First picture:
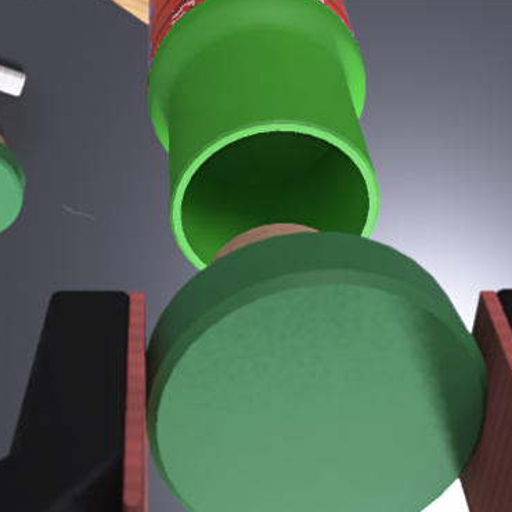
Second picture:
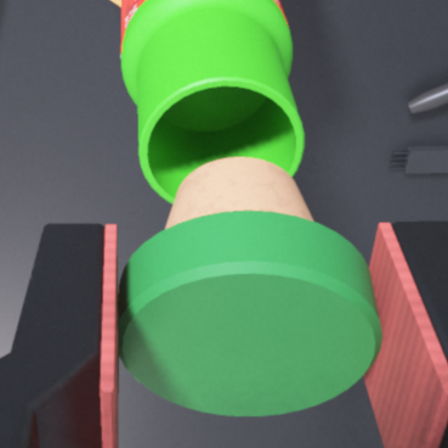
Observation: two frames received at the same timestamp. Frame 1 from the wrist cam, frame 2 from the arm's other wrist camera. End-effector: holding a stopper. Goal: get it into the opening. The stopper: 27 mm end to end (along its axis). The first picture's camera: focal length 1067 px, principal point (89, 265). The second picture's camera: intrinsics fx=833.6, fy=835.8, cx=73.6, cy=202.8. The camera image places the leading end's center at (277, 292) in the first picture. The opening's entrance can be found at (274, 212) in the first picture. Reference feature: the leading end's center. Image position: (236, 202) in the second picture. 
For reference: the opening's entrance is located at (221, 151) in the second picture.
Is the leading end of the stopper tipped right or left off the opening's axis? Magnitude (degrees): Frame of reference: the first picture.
4° left
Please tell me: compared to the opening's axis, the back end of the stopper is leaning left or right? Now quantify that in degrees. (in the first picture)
4° right
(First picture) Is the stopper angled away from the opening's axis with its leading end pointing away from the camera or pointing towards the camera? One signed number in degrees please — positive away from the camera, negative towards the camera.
8
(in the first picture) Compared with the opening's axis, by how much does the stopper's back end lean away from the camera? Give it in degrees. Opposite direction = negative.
-8
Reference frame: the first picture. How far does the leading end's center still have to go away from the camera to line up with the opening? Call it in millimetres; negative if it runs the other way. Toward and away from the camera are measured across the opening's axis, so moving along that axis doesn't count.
-0.9
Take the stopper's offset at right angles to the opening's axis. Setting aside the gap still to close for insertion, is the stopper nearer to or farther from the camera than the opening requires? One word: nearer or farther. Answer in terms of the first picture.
farther
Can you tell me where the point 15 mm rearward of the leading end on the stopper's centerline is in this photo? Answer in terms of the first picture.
(298, 359)
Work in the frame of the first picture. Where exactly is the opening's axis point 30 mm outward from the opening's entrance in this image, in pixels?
(298, 364)
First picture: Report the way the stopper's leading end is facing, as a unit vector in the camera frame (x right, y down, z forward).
[0.01, -0.46, 0.89]
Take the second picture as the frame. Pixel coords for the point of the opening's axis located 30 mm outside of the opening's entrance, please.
(240, 270)
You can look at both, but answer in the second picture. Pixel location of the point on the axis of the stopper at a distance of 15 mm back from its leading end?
(241, 279)
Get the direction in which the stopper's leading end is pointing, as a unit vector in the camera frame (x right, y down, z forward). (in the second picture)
[0.09, -0.72, 0.69]
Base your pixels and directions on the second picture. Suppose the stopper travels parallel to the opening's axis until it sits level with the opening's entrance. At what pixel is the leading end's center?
(226, 145)
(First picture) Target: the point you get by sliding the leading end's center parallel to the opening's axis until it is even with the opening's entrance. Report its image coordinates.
(266, 219)
